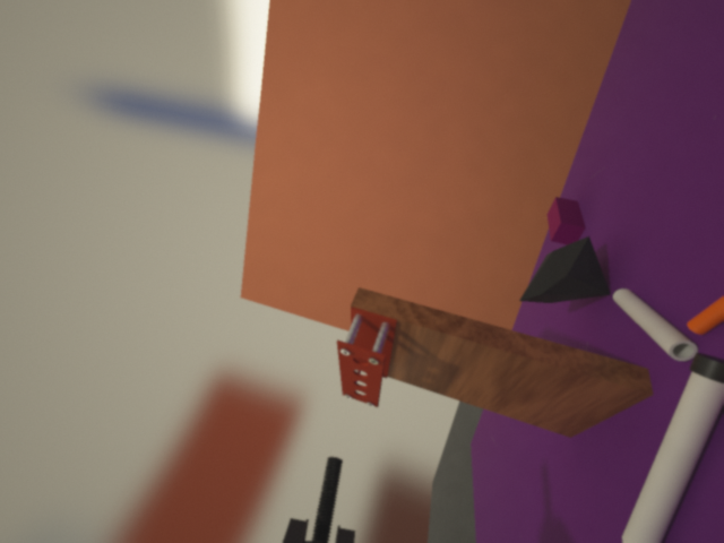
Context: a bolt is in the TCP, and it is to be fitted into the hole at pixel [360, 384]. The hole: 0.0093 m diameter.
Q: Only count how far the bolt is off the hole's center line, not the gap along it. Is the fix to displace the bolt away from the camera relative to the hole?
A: Yes

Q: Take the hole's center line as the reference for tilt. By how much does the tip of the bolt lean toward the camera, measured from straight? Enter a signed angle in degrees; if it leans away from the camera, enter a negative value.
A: -7.3°

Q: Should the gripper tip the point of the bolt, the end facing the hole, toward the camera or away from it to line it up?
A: Toward the camera

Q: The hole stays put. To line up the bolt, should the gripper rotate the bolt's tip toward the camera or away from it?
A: Rotate the tip 7.3° toward the camera.

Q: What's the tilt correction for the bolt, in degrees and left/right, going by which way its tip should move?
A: 9.8° right

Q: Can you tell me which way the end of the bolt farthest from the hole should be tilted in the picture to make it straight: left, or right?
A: Left
